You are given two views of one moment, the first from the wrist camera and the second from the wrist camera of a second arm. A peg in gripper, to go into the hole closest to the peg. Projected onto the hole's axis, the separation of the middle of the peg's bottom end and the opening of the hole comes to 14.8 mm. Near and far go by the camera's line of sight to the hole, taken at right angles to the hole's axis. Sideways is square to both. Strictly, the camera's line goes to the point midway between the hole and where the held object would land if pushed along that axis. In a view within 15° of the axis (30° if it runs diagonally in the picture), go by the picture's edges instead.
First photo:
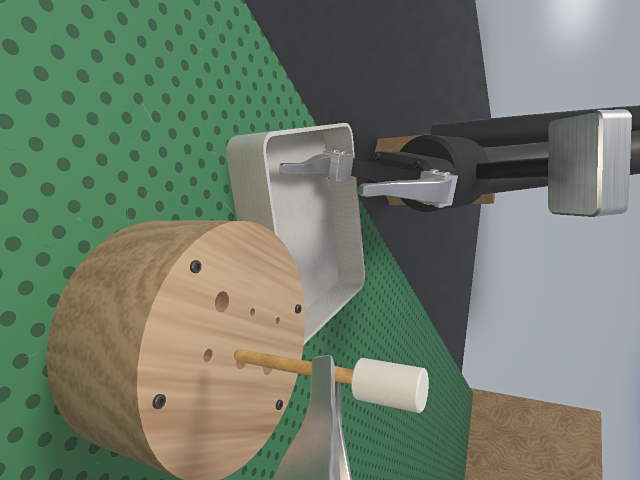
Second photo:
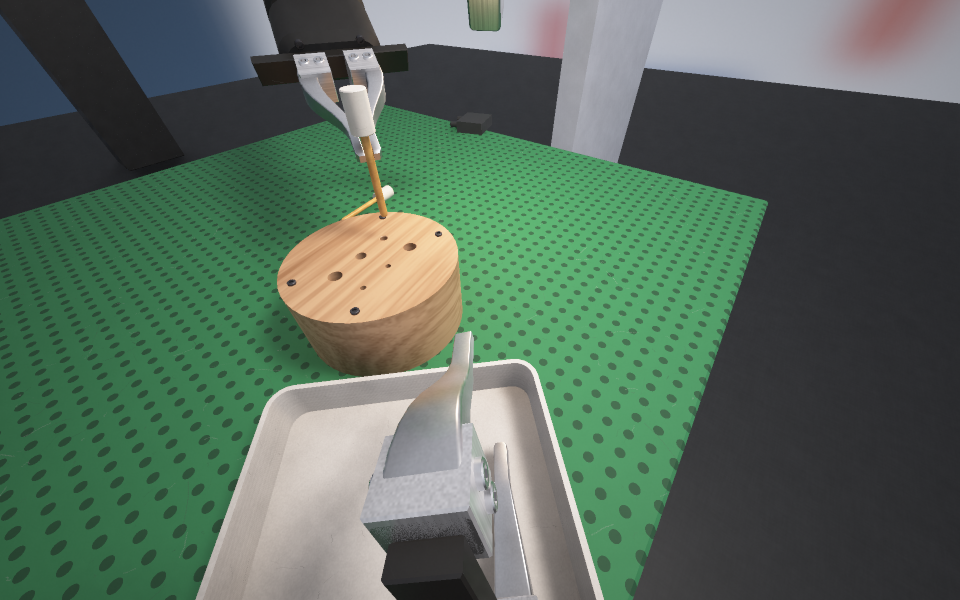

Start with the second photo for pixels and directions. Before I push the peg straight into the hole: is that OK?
No. Move the peg 4 mm left. Then guide it straight in.
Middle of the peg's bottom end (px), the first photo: (235, 354)
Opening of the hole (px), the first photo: (208, 355)
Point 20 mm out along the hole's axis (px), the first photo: (250, 364)
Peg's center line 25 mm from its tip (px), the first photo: (293, 365)
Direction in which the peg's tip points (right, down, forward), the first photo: [-0.88, -0.03, 0.48]
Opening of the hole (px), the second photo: (383, 238)
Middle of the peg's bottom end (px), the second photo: (384, 216)
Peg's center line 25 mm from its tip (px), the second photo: (374, 177)
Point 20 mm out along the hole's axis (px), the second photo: (376, 210)
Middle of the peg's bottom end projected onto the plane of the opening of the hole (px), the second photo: (389, 236)
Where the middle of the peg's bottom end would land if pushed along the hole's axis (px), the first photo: (204, 348)
